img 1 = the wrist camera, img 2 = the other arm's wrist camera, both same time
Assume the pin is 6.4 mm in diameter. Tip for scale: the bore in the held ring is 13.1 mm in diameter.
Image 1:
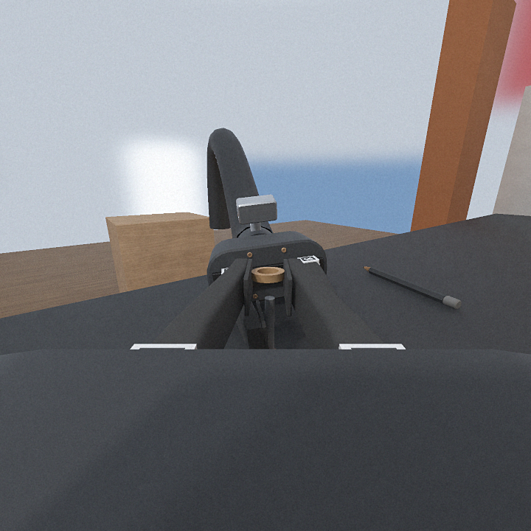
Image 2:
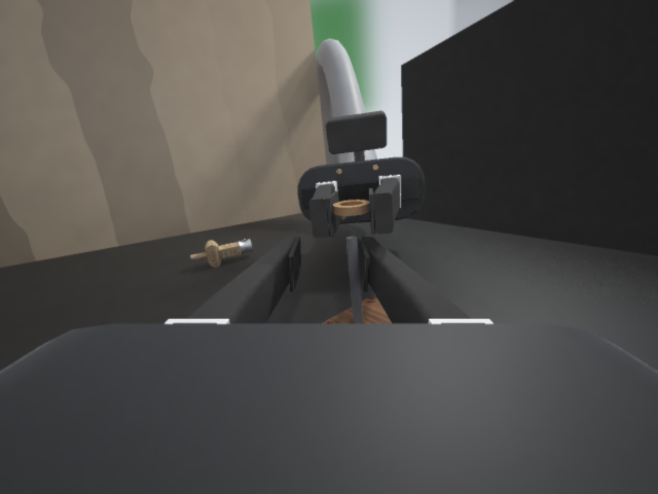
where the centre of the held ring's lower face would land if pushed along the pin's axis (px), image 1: (268, 299)
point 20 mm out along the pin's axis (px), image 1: (269, 267)
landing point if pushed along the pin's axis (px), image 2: (353, 236)
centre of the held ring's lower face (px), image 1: (268, 278)
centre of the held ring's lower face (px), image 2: (351, 212)
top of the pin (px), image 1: (269, 297)
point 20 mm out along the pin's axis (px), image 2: (348, 202)
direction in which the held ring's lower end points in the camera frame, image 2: [0.09, 0.93, 0.34]
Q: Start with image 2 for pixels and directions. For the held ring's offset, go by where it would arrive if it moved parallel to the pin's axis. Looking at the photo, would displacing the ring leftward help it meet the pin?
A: Yes
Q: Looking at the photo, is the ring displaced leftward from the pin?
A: No
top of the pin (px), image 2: (351, 237)
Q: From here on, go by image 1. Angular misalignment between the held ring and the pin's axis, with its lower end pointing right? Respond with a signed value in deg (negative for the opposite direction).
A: 1.2
